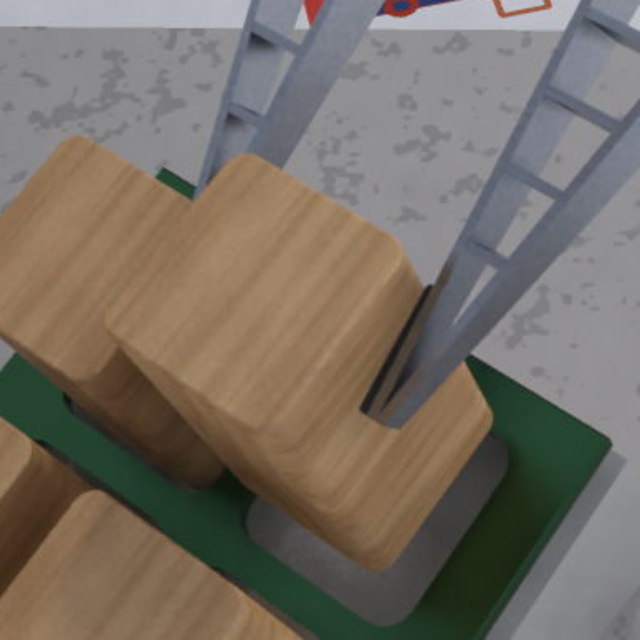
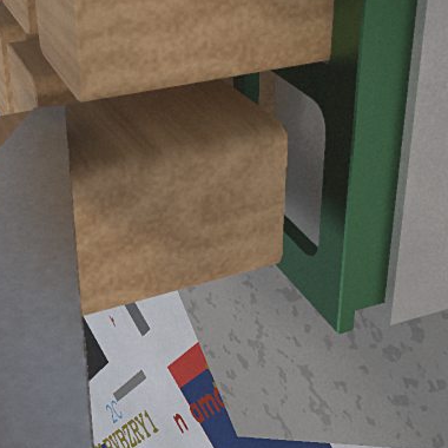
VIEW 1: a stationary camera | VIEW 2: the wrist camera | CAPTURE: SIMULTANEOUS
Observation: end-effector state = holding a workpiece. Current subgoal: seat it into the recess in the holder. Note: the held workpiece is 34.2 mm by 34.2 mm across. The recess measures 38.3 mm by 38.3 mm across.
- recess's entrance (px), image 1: [372, 486]
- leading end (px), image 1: [365, 445]
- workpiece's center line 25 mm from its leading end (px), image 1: [325, 389]
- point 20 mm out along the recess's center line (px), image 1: [339, 450]
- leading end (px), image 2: [246, 167]
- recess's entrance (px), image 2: [279, 155]
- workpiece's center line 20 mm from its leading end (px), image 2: [165, 185]
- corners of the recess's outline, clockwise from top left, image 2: [245, 52], [327, 109], [317, 265], [243, 190]
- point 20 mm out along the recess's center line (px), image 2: [201, 171]
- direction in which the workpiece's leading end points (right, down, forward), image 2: [0.92, -0.20, 0.34]
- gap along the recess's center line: 10.5 mm
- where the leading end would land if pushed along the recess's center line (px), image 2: [288, 158]
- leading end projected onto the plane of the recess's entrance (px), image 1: [382, 464]
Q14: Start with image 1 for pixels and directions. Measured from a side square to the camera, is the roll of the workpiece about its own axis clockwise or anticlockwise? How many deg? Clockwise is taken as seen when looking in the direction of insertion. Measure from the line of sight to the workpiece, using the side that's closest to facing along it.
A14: 19° anticlockwise
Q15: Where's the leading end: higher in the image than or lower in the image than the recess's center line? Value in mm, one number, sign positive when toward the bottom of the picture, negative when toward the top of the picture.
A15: -3.9
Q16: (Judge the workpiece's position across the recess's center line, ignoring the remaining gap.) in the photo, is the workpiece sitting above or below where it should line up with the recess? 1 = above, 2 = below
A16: 1
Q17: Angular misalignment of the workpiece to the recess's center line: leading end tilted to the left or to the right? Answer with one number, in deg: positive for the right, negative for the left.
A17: -1
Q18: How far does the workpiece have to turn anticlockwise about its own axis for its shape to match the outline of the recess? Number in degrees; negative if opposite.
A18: 0
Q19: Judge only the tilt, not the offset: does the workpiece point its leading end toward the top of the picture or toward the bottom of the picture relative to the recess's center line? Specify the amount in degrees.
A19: 2° down
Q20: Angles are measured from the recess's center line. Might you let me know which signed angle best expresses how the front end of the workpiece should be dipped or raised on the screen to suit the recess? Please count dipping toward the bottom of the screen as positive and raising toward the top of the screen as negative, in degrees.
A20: -2°
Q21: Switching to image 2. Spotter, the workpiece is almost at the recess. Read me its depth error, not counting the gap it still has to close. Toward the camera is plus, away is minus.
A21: +4.0 mm
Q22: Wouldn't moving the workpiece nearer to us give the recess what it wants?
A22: No
